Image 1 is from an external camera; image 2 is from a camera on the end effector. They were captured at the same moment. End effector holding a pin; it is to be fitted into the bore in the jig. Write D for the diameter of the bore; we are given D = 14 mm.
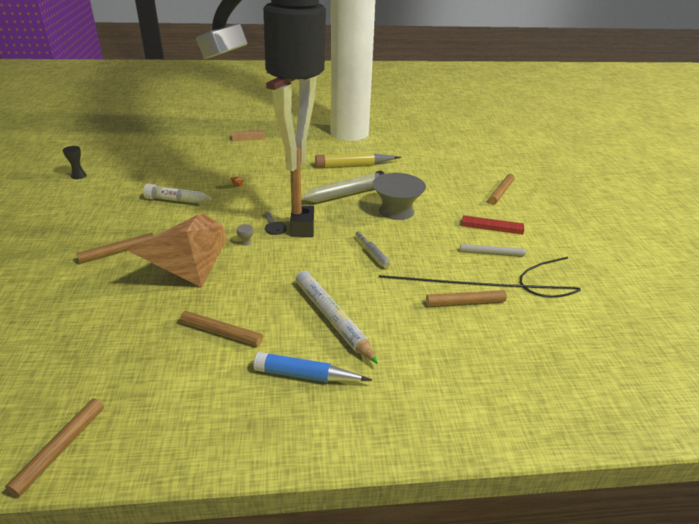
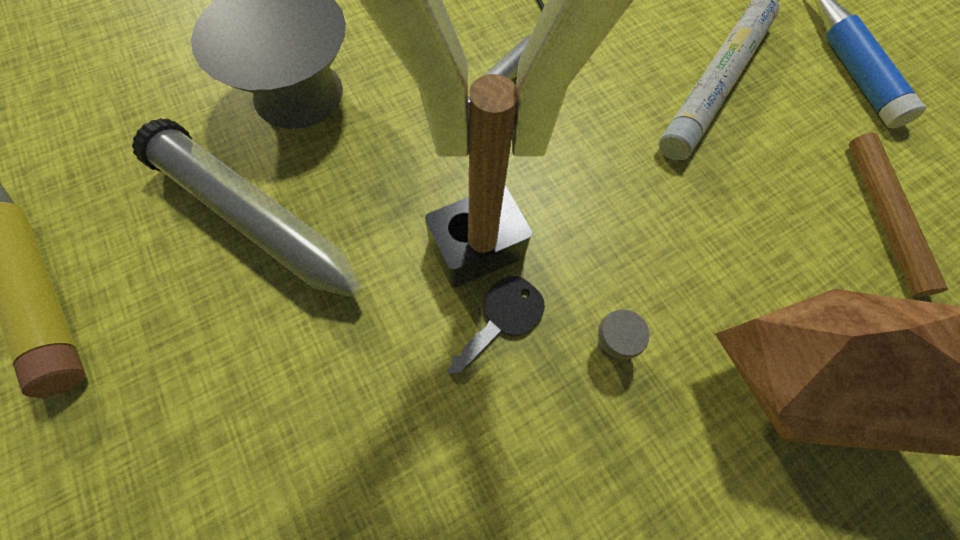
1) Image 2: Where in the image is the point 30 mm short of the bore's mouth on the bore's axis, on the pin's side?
(464, 188)
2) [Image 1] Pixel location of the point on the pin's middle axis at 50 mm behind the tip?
(295, 174)
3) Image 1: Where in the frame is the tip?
(296, 211)
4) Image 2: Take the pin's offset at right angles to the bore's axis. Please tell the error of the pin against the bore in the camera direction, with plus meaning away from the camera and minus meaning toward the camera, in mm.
-6 mm
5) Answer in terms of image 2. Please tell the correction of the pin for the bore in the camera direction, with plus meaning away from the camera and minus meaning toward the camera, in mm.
+6 mm
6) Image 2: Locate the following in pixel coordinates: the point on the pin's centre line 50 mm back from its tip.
(488, 167)
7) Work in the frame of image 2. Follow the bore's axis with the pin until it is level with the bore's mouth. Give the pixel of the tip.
(482, 240)
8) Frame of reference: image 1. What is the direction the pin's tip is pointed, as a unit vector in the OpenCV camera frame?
[-0.03, 0.81, 0.58]
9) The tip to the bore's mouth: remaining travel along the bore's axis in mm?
1 mm
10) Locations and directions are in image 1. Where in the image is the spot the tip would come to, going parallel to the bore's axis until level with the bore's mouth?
(296, 212)
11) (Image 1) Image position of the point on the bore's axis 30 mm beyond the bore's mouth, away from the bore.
(303, 189)
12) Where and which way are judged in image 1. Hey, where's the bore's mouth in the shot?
(303, 211)
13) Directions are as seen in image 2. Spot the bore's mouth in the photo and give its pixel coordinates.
(464, 227)
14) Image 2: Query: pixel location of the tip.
(482, 239)
